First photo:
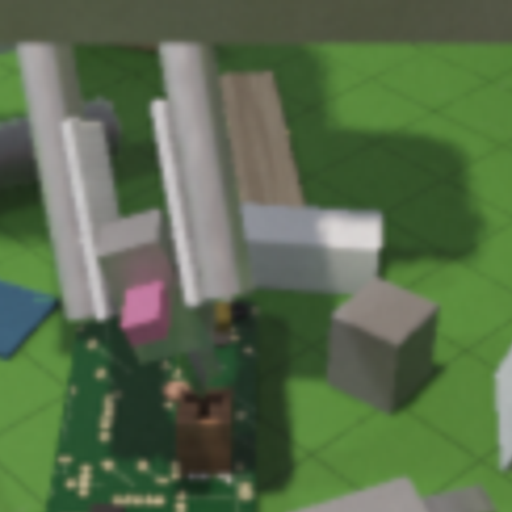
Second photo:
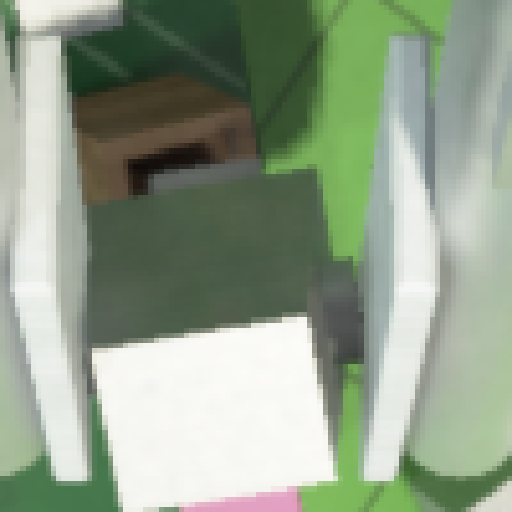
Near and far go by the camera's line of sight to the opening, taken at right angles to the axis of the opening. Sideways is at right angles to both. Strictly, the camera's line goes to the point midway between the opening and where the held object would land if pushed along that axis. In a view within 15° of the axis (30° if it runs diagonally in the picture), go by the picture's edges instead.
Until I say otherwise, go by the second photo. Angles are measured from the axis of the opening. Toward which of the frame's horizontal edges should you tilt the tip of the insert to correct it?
Toward the bottom edge
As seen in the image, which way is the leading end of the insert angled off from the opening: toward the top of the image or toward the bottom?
top
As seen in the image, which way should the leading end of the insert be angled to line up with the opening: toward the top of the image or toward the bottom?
bottom
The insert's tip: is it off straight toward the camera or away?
Away, by 13.9°.
